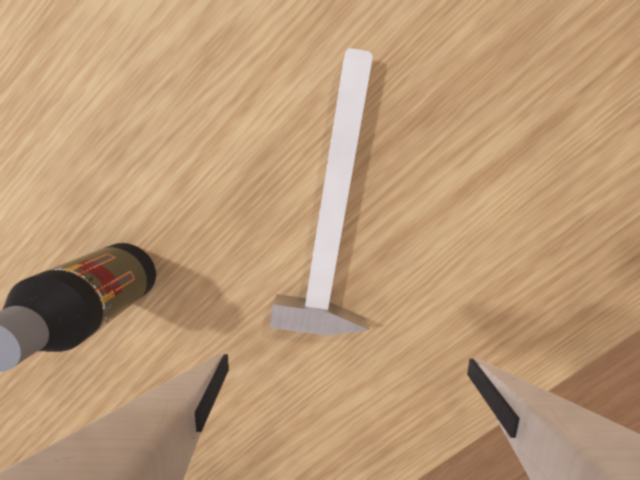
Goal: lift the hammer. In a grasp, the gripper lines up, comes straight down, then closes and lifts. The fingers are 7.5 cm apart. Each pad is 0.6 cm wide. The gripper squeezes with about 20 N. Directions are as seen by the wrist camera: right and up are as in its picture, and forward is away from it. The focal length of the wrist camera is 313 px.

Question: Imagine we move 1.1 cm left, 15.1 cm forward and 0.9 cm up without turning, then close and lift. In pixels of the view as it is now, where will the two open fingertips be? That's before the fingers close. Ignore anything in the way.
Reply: (270, 276) and (364, 278)

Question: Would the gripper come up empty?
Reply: No.

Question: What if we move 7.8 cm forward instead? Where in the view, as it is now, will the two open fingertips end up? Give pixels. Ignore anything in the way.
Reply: (269, 307) and (402, 310)

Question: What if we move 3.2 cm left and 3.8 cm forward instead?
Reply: (180, 327) and (352, 331)

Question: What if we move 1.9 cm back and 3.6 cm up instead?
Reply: (207, 247) and (502, 252)

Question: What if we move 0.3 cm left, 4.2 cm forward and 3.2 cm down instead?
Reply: (248, 396) and (416, 399)

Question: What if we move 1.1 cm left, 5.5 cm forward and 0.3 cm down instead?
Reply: (240, 324) and (393, 327)

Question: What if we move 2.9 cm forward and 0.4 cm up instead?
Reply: (249, 323) and (434, 327)

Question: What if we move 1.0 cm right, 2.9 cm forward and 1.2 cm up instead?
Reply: (275, 305) and (459, 308)

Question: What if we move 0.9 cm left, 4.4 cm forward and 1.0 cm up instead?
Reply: (238, 301) and (403, 304)
